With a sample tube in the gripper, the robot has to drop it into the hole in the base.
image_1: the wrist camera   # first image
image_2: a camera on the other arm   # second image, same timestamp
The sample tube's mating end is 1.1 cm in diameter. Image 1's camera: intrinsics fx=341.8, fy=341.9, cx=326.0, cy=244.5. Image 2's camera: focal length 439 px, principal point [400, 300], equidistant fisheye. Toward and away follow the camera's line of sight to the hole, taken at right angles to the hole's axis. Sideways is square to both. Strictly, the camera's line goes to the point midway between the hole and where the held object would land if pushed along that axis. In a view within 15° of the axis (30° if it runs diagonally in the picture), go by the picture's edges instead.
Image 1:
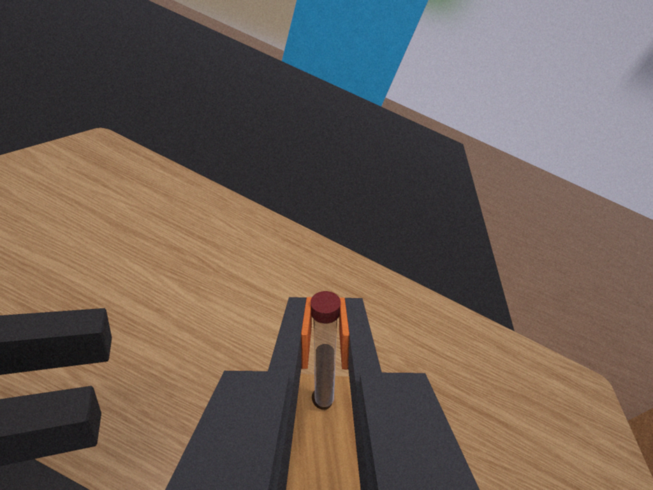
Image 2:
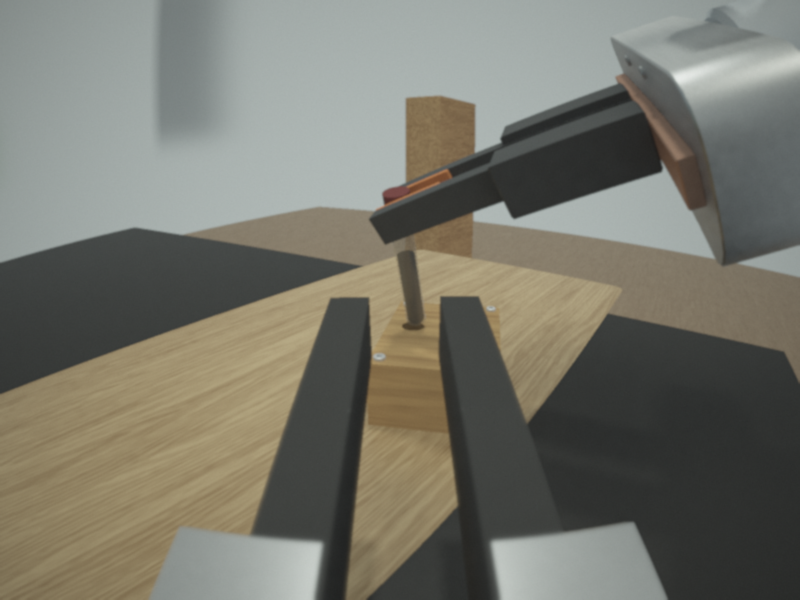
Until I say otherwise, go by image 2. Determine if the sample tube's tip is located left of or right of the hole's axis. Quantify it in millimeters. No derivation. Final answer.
1.8 mm right
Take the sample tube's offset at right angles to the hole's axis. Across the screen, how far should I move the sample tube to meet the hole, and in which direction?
1.8 mm to the left
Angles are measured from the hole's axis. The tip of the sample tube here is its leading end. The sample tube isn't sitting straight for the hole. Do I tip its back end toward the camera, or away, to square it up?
Away
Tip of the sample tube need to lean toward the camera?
Yes
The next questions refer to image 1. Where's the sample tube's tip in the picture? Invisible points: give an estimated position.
[324, 398]
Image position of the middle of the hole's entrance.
[322, 398]
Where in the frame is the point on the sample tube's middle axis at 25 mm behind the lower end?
[324, 373]
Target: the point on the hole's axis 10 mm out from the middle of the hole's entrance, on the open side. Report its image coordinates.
[328, 390]
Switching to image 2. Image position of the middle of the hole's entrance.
[413, 326]
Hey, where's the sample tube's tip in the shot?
[416, 320]
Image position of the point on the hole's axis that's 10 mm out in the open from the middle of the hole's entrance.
[413, 309]
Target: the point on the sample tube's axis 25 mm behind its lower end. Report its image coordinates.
[410, 284]
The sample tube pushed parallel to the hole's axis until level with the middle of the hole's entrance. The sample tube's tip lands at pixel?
[416, 326]
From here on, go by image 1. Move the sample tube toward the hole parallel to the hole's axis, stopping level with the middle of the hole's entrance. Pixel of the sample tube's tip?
[322, 401]
